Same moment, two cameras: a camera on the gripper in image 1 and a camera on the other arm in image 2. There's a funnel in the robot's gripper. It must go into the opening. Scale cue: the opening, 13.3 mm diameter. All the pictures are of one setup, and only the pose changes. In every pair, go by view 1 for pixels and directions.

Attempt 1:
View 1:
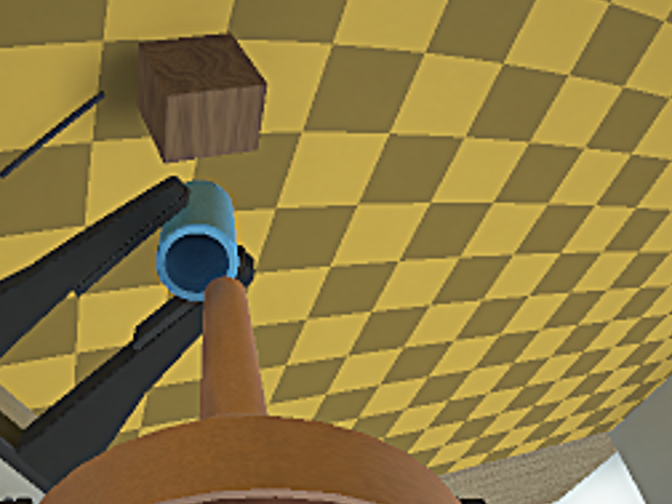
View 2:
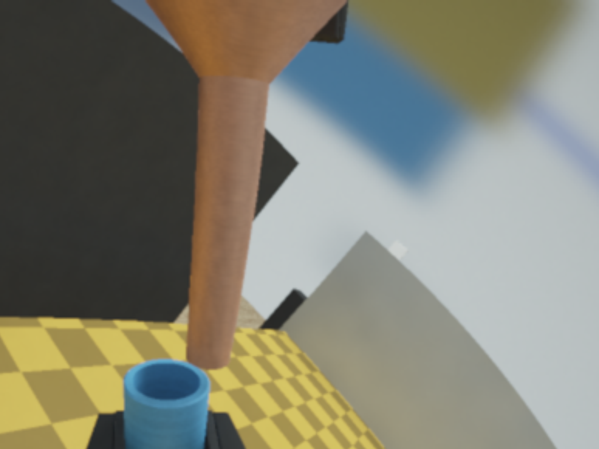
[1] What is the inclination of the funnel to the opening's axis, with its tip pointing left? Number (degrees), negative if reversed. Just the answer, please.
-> 1
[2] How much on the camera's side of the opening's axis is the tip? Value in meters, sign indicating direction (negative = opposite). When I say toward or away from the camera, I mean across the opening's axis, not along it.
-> -0.005
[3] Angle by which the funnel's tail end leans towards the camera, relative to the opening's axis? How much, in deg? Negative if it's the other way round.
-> -2
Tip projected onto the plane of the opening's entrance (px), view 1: (224, 287)

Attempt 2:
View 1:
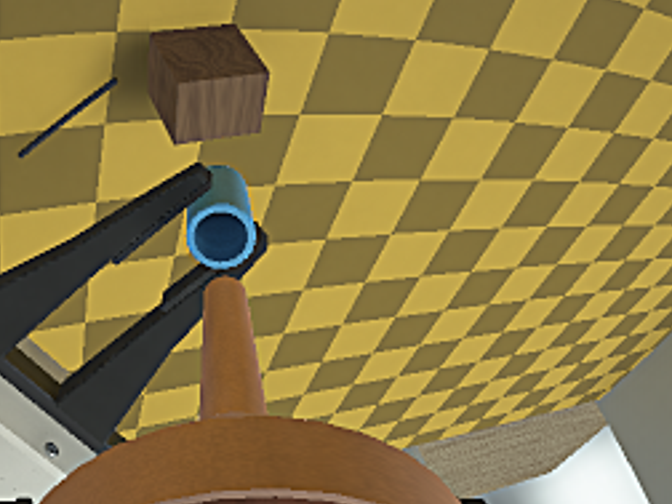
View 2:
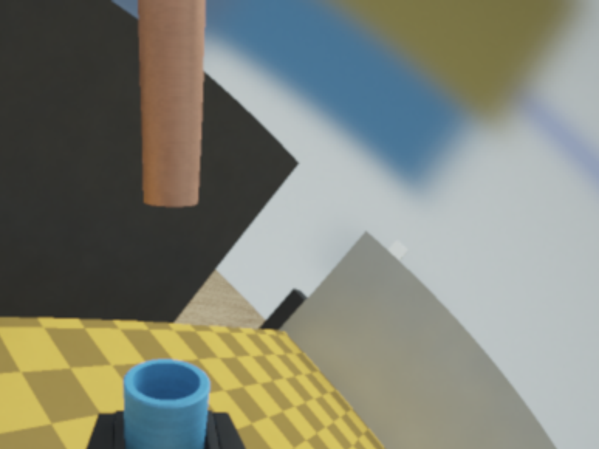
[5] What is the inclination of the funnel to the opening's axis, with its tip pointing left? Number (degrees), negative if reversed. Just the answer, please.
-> 0
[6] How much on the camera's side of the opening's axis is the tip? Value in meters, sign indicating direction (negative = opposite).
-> 0.000
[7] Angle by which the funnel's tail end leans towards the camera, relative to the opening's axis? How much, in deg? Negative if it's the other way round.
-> 0
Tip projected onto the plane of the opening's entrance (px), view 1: (220, 237)

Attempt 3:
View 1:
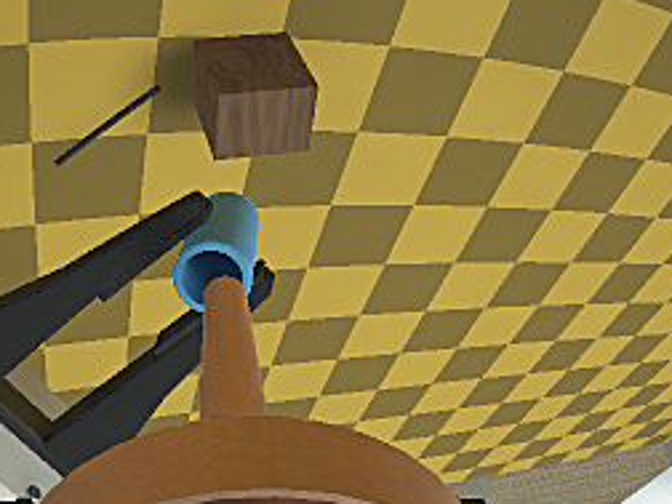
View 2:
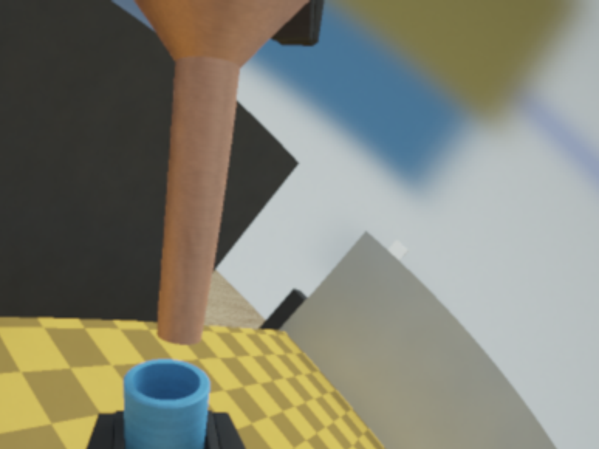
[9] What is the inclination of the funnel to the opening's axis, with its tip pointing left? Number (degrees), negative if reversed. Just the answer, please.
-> 7
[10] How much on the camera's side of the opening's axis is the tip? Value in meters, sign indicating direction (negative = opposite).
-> 0.001
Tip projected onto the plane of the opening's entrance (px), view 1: (228, 279)

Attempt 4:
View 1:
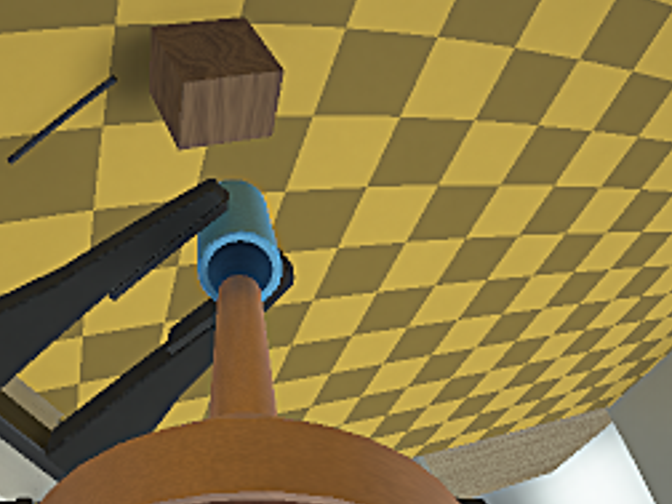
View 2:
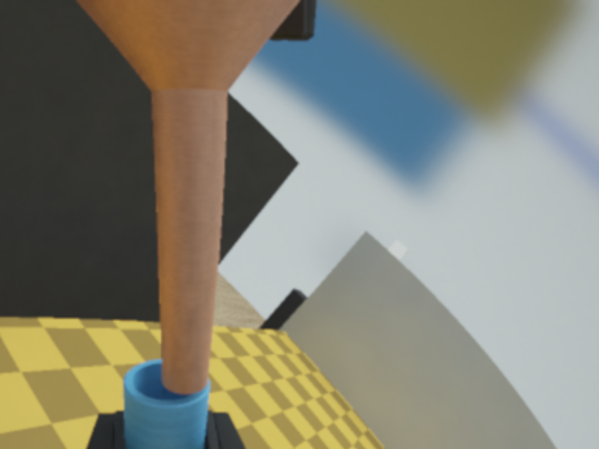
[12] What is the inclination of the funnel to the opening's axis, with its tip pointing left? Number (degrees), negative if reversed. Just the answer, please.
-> -2
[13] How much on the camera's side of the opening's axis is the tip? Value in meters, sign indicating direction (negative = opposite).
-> -0.004
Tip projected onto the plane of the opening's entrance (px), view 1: (239, 290)

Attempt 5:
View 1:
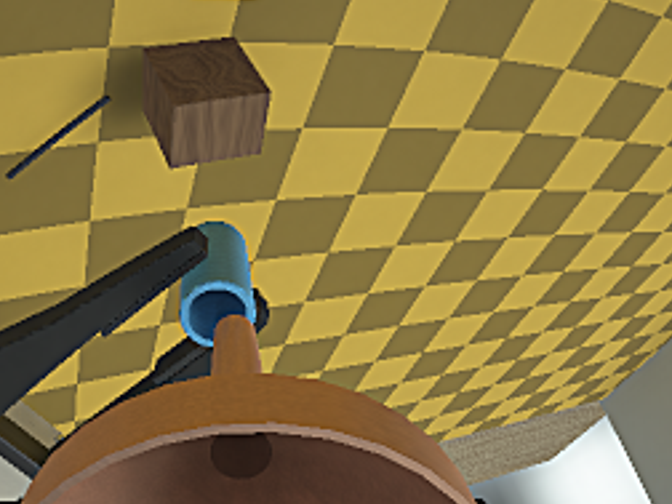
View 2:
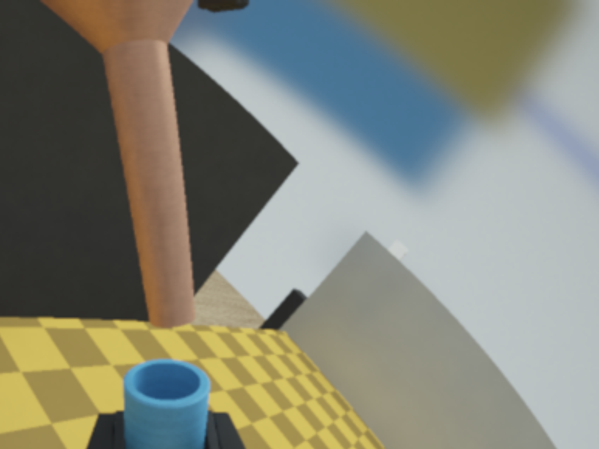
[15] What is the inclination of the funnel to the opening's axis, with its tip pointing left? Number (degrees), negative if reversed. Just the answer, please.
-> -1
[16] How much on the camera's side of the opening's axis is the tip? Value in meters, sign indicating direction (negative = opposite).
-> 0.001
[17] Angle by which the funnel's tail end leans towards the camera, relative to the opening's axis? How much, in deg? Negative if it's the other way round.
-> 9
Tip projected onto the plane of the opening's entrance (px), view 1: (232, 309)

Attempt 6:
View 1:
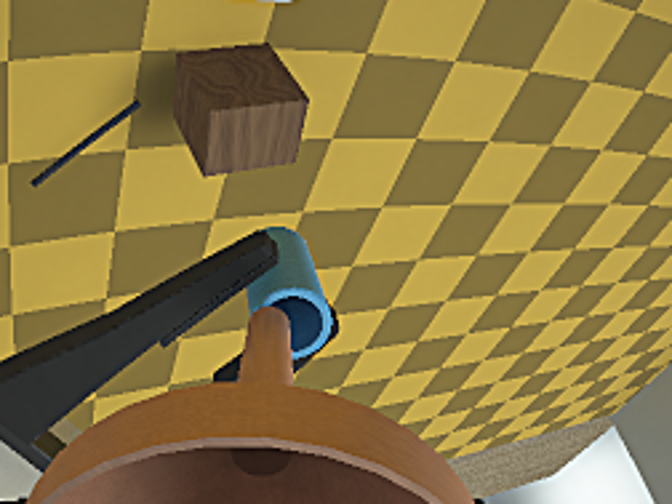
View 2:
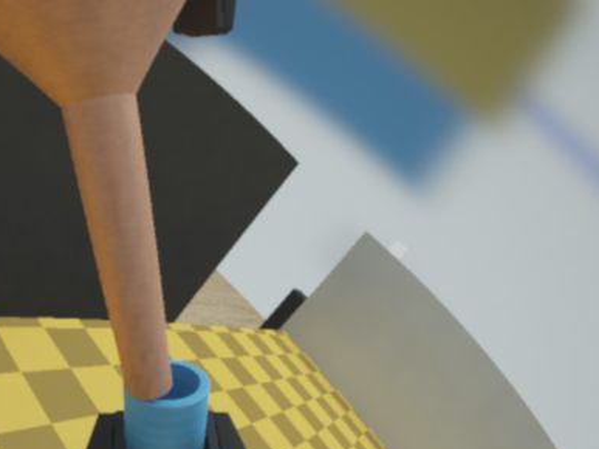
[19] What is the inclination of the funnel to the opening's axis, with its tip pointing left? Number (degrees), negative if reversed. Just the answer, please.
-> -5
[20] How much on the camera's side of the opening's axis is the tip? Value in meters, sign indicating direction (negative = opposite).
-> 0.001
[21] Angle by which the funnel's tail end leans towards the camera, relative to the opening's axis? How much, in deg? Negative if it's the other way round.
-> 7
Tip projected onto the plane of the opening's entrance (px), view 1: (268, 323)
